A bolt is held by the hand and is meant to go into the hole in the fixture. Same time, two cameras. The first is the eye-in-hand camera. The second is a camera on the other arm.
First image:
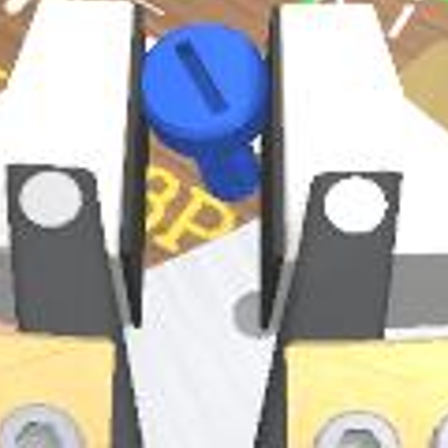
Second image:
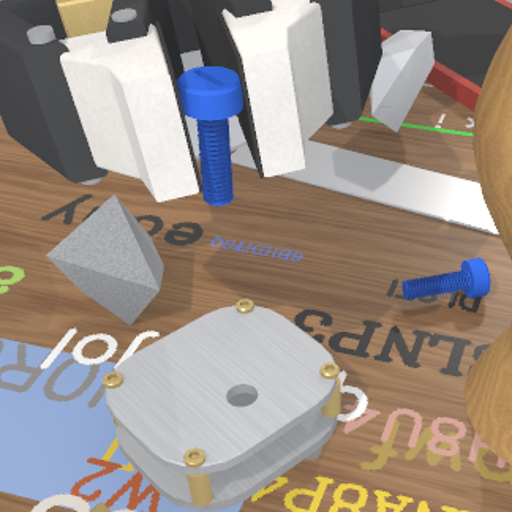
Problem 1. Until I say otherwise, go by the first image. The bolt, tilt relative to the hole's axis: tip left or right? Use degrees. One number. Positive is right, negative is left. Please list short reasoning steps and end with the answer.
Tip at [232, 177]
20 mm back along its center line: [207, 98]
If it were straight, that would be at [217, 95]
The difference has a component of 10.9 px left
At about 11.3 px/mm, that's 10.9 / 11.3 = 1.0 mm
Its back end leans asin(1.0 / 20) = 3° that way, so its tip points right
Final answer: 3
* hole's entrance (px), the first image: [259, 314]
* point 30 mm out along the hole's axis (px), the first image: [248, 250]
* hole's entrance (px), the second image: [242, 395]
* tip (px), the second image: [218, 198]
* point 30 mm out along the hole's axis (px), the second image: [229, 297]
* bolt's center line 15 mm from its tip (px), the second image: [213, 127]
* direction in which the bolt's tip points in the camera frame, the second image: [-0.04, 0.75, 0.66]
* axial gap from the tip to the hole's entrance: 54.8 mm
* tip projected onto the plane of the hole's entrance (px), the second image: [243, 394]
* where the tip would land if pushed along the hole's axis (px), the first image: [256, 315]

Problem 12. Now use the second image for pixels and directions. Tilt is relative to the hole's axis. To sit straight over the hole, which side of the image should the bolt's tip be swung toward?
Right

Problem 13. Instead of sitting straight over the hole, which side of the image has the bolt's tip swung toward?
Left
